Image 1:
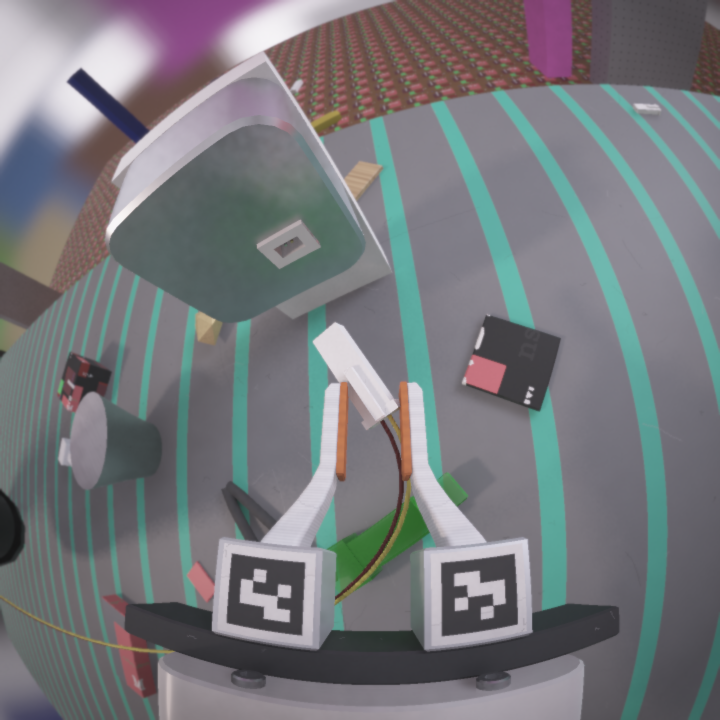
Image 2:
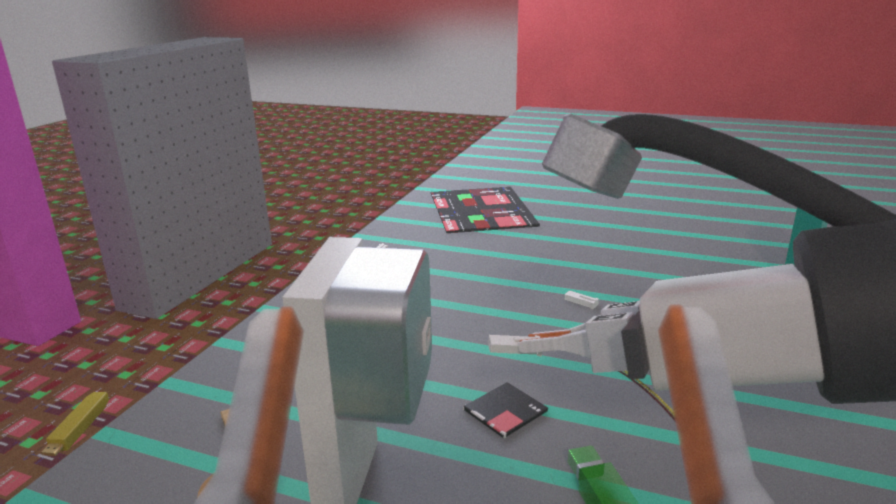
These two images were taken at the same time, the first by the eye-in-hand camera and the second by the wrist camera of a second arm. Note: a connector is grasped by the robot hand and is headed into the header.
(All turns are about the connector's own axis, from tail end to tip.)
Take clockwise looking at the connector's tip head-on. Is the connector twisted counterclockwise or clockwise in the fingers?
Clockwise
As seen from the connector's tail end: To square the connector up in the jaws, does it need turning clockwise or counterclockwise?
Clockwise
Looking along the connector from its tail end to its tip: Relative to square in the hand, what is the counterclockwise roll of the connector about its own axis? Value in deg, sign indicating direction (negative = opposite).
22
